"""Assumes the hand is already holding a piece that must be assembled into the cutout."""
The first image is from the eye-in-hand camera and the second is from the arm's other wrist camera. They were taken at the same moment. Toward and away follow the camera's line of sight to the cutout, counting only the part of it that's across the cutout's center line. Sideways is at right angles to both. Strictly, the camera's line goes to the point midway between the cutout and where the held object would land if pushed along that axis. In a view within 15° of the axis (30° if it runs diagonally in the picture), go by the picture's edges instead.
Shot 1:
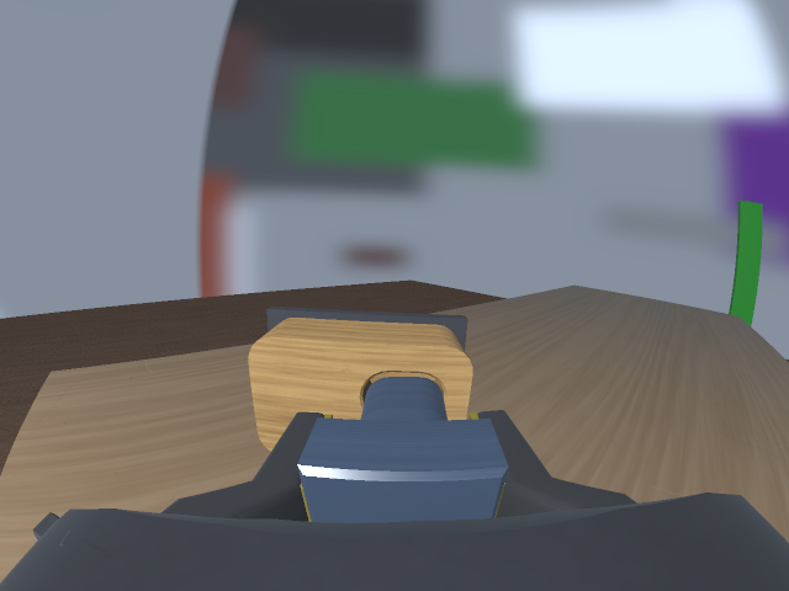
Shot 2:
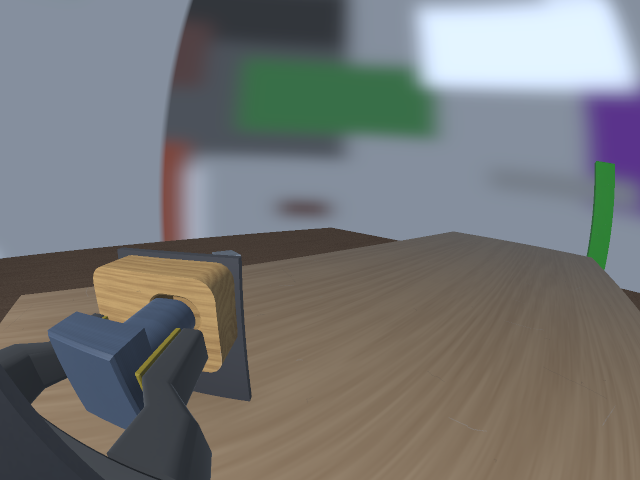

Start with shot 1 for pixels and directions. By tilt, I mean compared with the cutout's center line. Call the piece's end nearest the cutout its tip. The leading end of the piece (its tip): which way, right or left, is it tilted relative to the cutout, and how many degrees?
Right, 2°

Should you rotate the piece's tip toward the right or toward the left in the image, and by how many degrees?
Toward the left, 2°

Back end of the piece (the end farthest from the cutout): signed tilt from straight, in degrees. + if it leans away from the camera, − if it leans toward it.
3°

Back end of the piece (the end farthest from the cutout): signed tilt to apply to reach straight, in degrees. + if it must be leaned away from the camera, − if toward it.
-3°

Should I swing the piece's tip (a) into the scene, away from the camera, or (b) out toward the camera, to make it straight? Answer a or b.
a

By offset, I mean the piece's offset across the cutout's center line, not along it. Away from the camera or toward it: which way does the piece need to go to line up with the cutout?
away

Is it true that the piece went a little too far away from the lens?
No

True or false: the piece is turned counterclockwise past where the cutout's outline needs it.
True
